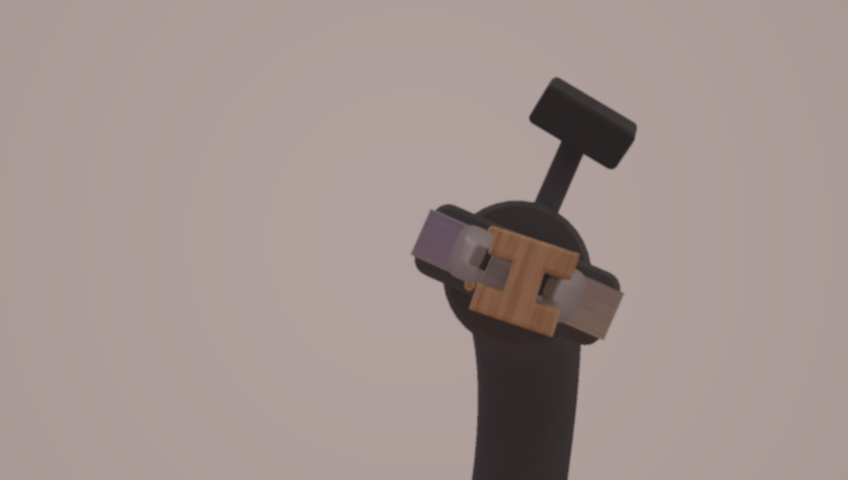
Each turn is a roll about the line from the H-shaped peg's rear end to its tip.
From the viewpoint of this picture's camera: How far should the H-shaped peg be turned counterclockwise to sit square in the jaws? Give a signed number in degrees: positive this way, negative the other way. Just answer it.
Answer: -5

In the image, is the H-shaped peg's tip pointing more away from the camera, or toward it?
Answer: toward

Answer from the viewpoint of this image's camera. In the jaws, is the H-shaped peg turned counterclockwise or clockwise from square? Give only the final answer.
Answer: counterclockwise

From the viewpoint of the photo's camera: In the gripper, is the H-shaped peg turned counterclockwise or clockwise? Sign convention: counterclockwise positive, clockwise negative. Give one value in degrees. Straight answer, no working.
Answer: 5

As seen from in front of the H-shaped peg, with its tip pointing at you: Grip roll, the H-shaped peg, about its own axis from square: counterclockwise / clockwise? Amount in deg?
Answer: 5 degrees counterclockwise
